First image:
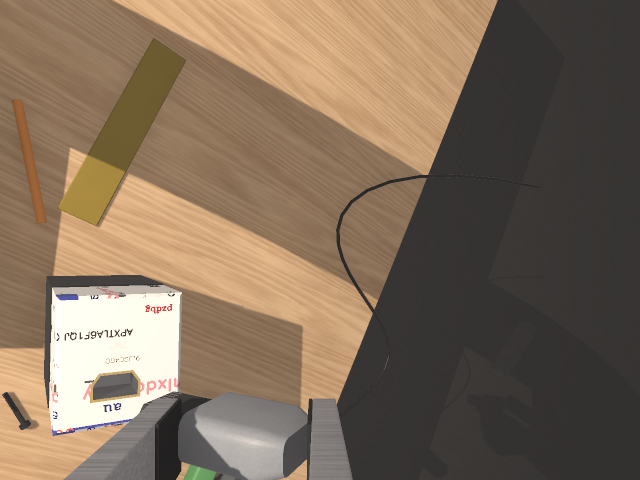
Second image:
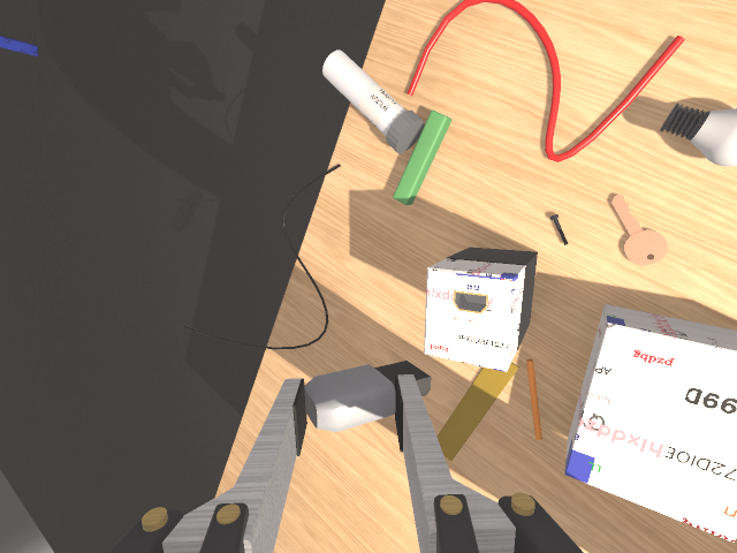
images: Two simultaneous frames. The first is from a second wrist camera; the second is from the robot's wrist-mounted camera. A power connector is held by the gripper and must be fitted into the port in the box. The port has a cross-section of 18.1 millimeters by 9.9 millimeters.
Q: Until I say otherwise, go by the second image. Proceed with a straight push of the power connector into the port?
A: No. Swing the power connector's rear end 33.1° to the right, pivoting on its leading end. Move the power connector 13.2 mm toward the top of the picture. Then push it straight in.

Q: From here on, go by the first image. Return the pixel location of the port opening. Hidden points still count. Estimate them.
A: [116, 385]

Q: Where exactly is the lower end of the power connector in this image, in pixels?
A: [158, 412]

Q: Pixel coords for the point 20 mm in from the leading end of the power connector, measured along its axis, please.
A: [212, 426]

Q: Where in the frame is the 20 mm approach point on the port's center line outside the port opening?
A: [123, 399]

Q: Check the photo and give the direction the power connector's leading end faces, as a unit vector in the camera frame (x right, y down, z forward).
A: [-0.90, -0.03, 0.43]

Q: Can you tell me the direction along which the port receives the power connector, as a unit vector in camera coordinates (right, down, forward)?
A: [-0.52, -0.02, 0.86]

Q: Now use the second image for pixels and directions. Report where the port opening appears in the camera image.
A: [470, 302]

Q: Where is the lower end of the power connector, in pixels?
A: [418, 378]

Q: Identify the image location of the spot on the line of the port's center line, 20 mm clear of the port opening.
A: [460, 311]

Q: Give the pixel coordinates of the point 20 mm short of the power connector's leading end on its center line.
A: [376, 389]

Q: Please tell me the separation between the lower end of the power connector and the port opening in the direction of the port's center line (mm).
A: 78.1 mm

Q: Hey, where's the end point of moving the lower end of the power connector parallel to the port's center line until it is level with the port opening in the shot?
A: [468, 323]

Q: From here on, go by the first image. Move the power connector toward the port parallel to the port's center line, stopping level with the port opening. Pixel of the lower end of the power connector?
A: [116, 355]

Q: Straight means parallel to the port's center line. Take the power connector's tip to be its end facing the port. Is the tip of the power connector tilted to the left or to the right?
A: The tip is tilted to the left.

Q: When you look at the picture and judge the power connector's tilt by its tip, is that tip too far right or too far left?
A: The tip is too far left.
